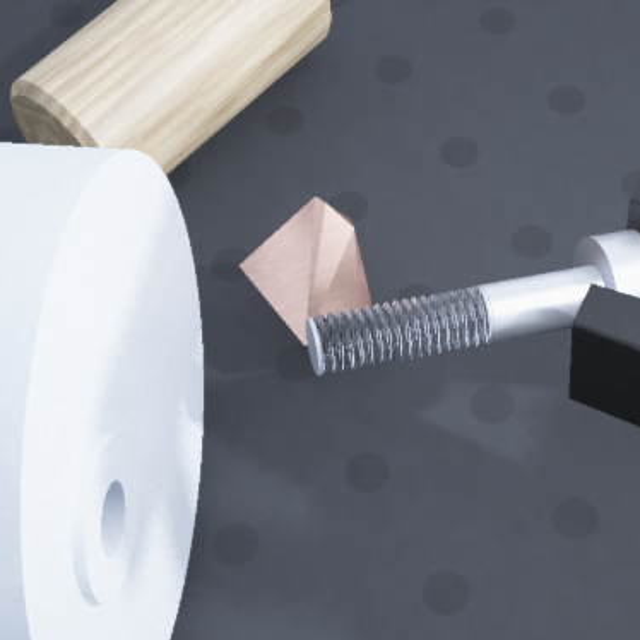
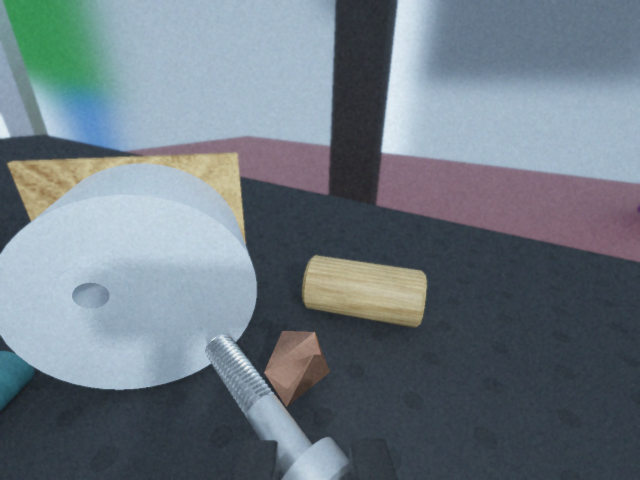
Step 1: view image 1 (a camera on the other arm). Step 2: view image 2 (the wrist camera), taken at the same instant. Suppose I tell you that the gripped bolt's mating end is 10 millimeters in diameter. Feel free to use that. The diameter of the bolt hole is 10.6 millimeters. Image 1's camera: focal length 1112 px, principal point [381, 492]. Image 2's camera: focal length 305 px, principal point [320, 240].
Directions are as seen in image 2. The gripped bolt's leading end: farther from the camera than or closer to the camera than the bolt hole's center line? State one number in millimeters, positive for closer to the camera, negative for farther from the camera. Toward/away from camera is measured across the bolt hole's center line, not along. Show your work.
Image 2: tip at [218, 344], bolt hole at [91, 295]
Image 1: tip at [312, 346], bolt hole at [113, 519]
Let g be the gap along the axis, d the offset away from image 2's camera, and s the offset to the right in image 2
s ≈ 41.4 mm
In image 2 it looks 5.9 mm out along the axis: 0.58 g + 0.79 d - 0.22 s = 5.9
In image 1 it looks 28.5 mm out along the axis: 0.96 g + 0.23 d + 0.18 s = 28.5
Solving: g = 21.1 mm, d = 3.5 mm
So: -3.5

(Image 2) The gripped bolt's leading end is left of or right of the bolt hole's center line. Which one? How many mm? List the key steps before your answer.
Tip at [218, 344], bolt hole at [91, 295]
Gap along the axis ≈ 21.0 mm
Pushed straight in, it lands at [214, 308]
Its miss has a component of 123.4 px right
Scale that way ≈ 2.98 px/mm
Offset = 123.4 / 2.98 = 41.4 mm
So: 41.4 mm right

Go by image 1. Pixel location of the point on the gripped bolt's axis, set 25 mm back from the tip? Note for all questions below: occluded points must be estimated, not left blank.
[460, 319]

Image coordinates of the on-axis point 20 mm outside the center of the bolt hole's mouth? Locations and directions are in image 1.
[260, 530]

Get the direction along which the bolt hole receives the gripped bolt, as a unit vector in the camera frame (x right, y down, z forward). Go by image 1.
[-1.00, -0.07, 0.06]

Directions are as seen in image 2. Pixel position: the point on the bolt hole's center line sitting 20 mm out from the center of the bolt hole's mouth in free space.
[72, 335]

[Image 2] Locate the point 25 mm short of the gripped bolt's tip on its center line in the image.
[255, 398]

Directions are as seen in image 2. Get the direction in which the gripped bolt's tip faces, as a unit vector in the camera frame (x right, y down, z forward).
[-0.66, -0.43, 0.62]

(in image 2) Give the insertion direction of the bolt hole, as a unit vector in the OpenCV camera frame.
[-0.36, -0.41, 0.84]

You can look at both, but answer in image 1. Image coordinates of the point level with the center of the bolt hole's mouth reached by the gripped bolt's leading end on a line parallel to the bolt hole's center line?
[183, 338]

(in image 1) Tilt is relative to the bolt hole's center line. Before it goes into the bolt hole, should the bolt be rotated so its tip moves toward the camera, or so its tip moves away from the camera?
It should be rotated so its tip moves away from the camera.

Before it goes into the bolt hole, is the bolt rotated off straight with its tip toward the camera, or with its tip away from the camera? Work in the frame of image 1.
It's rotated with its tip toward the camera.
